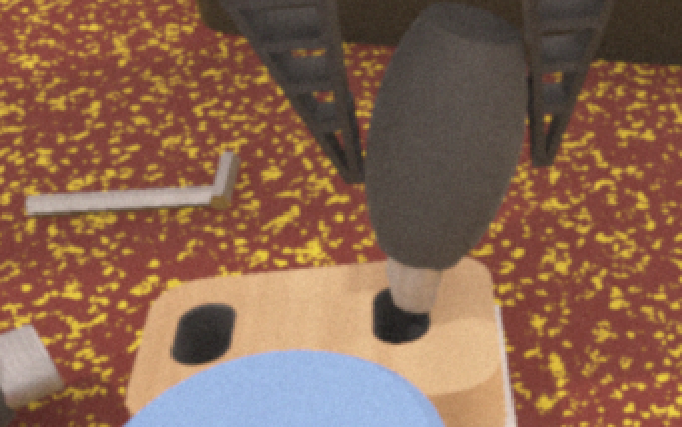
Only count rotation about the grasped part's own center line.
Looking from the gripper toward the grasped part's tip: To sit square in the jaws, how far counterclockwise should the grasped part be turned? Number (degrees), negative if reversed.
-9
